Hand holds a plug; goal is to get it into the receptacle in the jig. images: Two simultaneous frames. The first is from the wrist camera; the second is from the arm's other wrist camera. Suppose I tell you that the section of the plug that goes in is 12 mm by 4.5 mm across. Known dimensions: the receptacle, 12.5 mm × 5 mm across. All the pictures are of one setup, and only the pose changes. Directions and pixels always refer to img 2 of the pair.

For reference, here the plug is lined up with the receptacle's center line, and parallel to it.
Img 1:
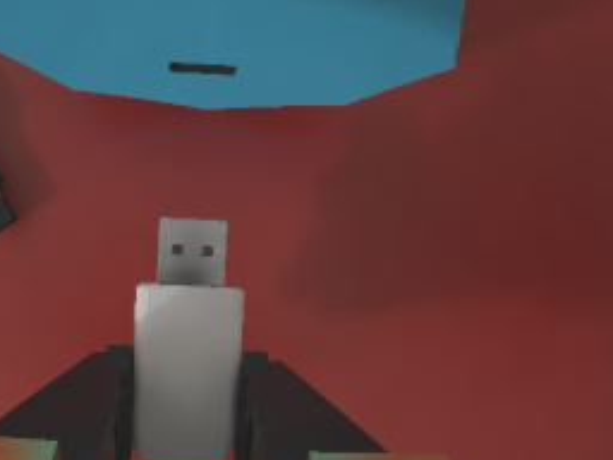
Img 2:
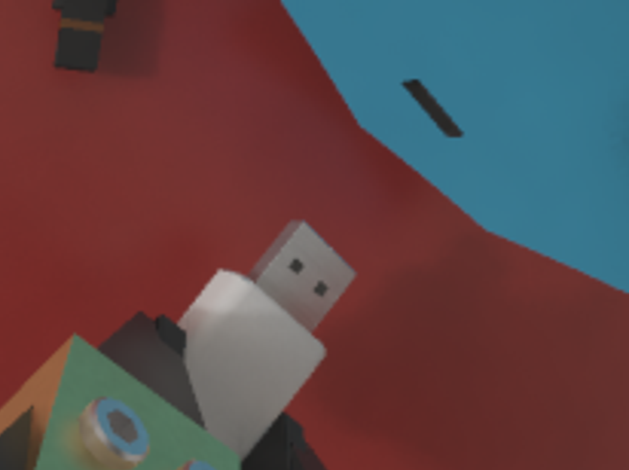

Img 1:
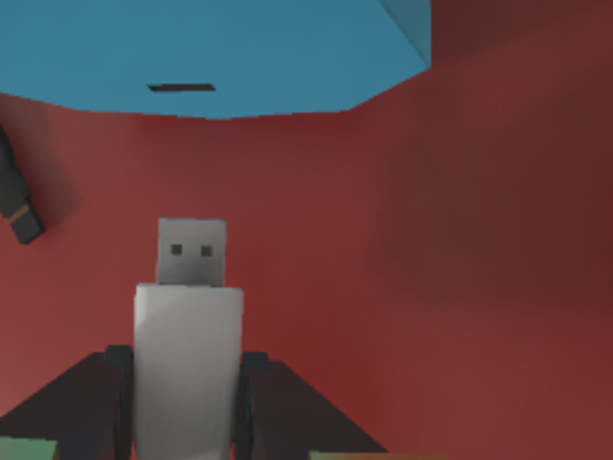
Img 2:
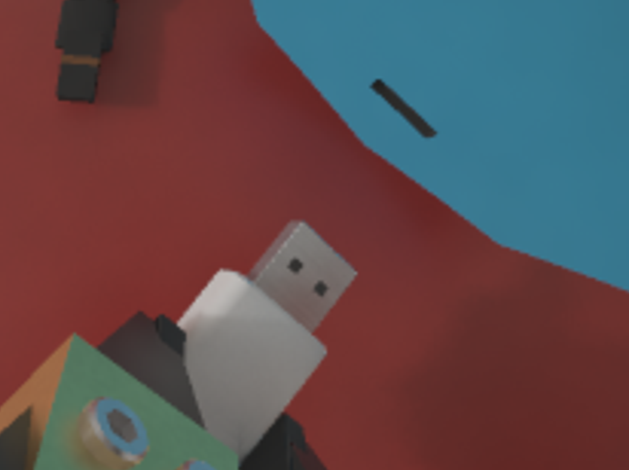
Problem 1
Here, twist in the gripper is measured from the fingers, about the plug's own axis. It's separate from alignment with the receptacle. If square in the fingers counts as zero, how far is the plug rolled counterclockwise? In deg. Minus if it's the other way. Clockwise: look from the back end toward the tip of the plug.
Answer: 2.8

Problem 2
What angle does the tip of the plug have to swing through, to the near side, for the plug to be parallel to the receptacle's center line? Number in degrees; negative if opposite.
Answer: 3.2
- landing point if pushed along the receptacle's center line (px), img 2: (425,127)

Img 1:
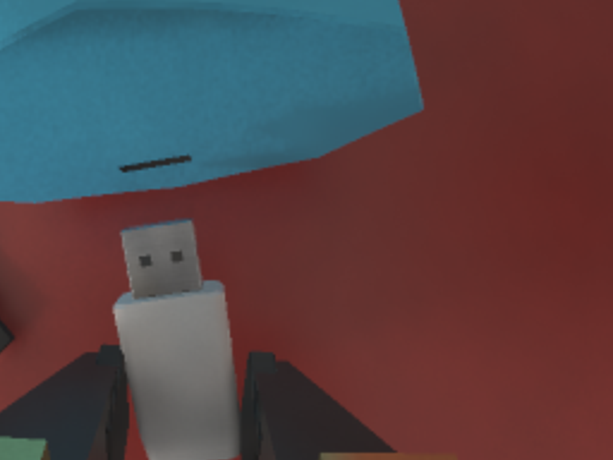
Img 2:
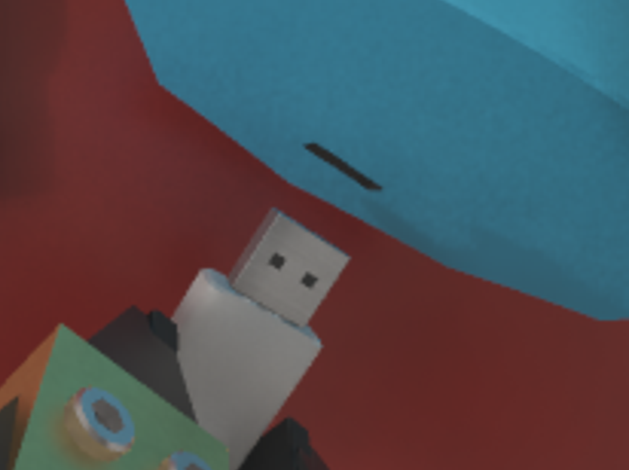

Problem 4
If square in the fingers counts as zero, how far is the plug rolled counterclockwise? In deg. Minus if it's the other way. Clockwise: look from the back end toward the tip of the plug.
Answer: 2.2

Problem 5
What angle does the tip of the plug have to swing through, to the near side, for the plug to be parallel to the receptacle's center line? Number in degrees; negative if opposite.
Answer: -12.6
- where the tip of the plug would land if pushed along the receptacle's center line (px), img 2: (348,162)

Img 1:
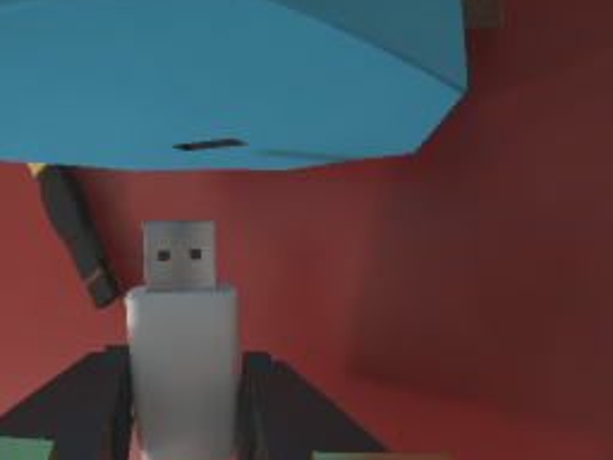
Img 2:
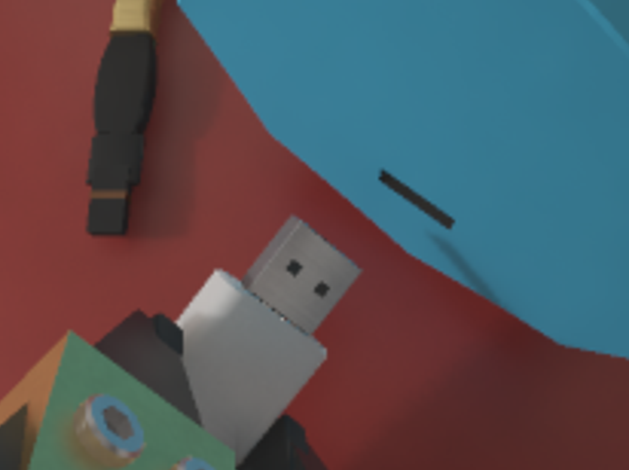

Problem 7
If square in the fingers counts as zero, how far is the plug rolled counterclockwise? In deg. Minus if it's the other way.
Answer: -0.7

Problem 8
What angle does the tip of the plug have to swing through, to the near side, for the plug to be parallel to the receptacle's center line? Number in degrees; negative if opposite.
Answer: -8.8
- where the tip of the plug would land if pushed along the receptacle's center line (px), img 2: (378,176)
